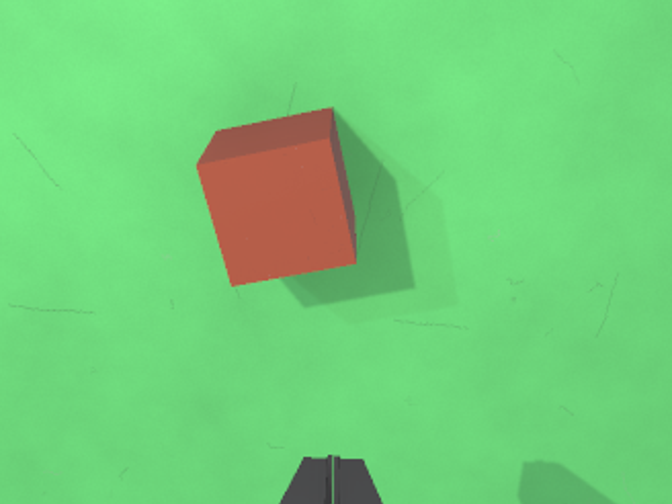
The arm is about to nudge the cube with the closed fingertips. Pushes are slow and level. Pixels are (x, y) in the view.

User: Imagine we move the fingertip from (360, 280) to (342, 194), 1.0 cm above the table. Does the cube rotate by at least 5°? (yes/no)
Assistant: yes
